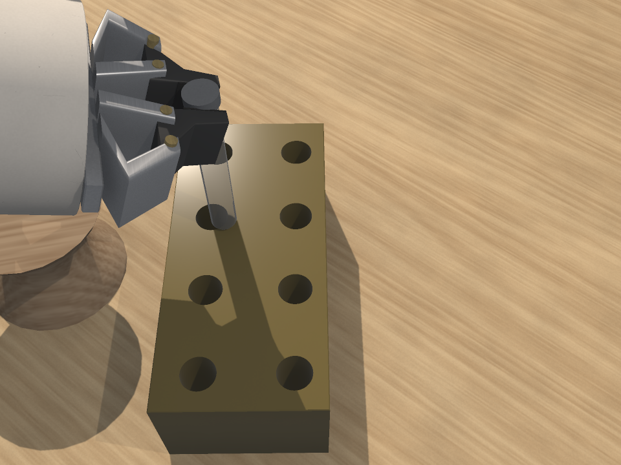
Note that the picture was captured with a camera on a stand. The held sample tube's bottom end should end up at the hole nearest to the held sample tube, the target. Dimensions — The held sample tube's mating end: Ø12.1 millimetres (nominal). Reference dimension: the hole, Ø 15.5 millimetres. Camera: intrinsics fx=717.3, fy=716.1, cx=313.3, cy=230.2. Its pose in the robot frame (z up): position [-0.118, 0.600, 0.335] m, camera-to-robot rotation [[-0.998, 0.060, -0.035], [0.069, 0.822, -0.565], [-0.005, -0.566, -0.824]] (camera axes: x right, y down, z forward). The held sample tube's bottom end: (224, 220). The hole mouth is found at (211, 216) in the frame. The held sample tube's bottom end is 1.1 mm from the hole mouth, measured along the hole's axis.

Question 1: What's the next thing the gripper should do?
Move the held sample tube 5.4 mm to the left and 4.1 mm further from the camera. Then push it straight in.
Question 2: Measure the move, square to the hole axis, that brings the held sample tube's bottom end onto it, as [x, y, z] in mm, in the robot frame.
[6.0, -3.2, 0.0]
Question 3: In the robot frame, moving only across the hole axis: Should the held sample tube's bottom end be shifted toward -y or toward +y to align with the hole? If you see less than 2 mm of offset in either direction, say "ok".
-y
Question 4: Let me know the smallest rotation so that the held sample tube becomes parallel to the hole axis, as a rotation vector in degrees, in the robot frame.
[0, 0, 0]
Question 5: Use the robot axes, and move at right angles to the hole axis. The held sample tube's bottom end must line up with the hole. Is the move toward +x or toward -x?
+x
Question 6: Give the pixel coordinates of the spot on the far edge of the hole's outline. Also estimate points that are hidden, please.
(209, 204)
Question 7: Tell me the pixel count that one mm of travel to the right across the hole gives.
2.1
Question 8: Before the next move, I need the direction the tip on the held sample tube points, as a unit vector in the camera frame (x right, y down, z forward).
[0.01, 0.57, 0.82]
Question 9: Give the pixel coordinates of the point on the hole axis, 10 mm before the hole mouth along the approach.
(209, 204)
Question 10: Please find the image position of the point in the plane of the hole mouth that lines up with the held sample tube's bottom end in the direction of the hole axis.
(224, 221)
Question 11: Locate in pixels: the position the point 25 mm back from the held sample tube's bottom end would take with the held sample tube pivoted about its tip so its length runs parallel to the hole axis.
(218, 187)
